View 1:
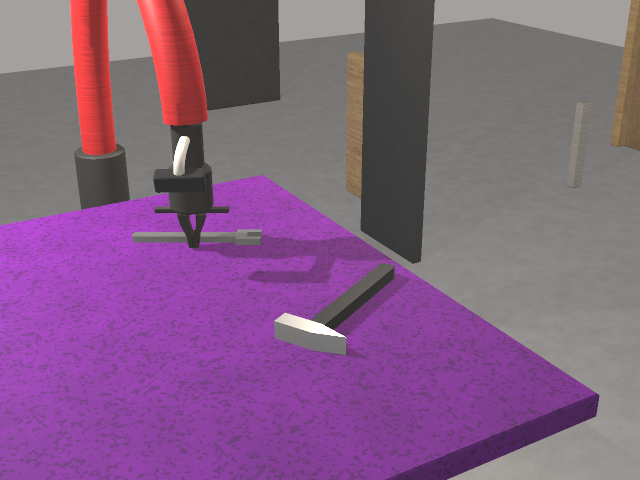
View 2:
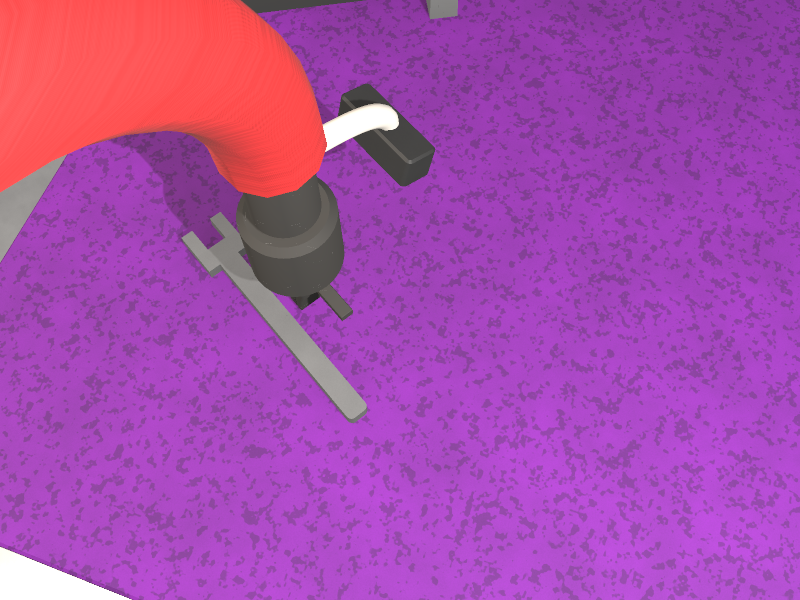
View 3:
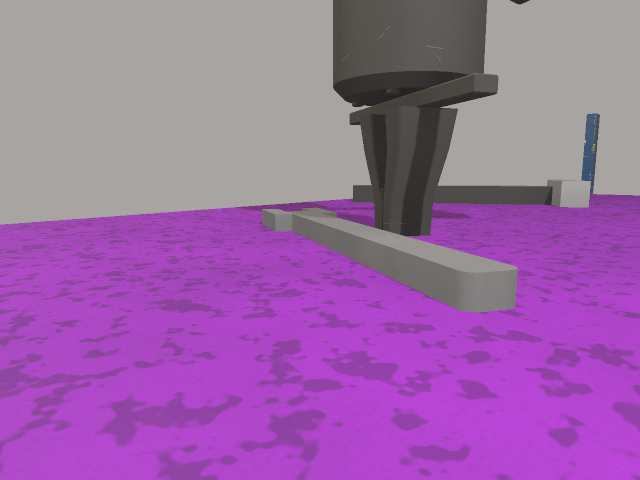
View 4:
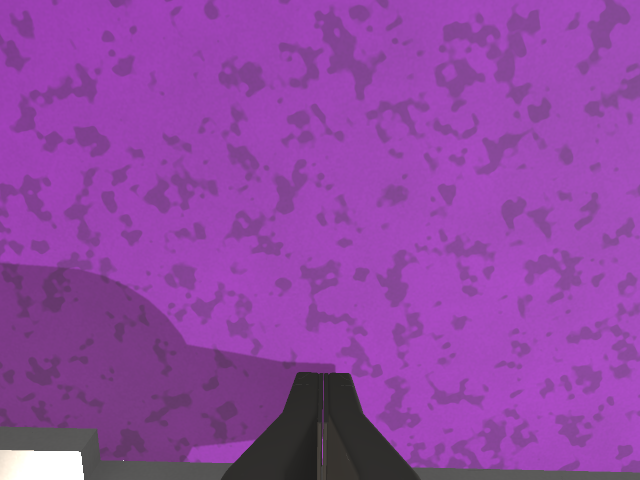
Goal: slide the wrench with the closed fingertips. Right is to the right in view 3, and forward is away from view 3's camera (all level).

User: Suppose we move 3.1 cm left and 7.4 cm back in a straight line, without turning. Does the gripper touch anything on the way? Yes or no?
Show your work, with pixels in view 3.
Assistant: Path of the gripper's tip: (402, 234) to (334, 271)
Height above the table: 0.4 cm to 0.4 cm
After 1.3 cm, a finger hits the wrench at (366, 225).
Answer: Yes
